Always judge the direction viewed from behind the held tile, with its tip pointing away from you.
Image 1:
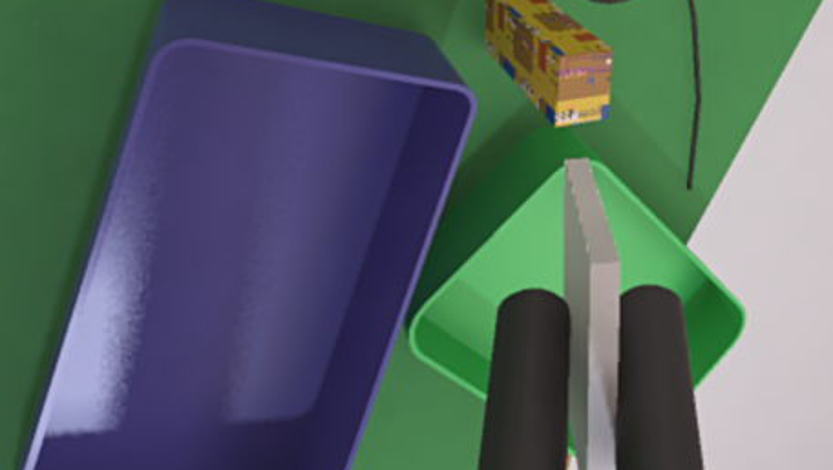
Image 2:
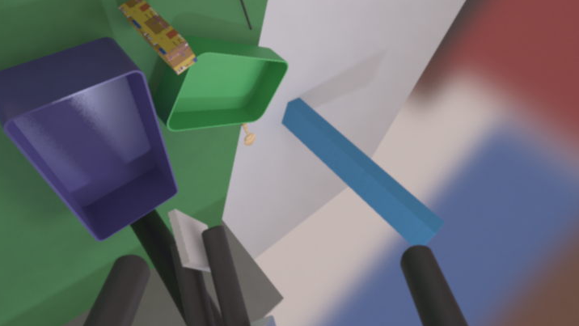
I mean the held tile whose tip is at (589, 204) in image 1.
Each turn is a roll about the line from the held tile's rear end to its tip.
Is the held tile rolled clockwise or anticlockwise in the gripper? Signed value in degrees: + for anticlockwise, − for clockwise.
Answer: -9

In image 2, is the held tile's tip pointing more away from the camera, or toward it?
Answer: Toward
